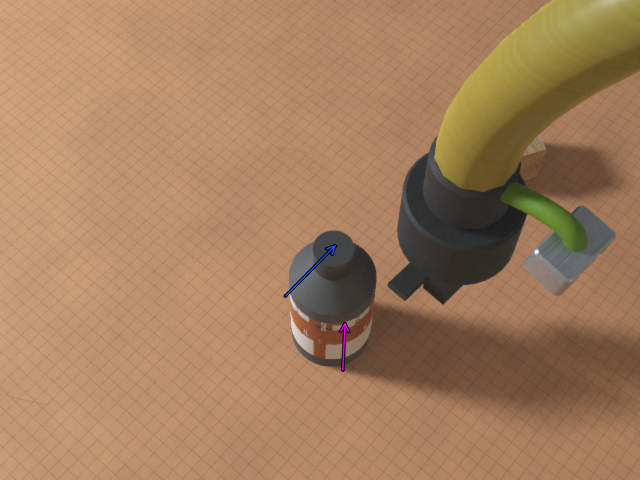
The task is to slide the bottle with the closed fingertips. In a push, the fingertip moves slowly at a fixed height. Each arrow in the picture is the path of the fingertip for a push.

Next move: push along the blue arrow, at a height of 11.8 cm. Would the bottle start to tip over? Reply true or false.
true
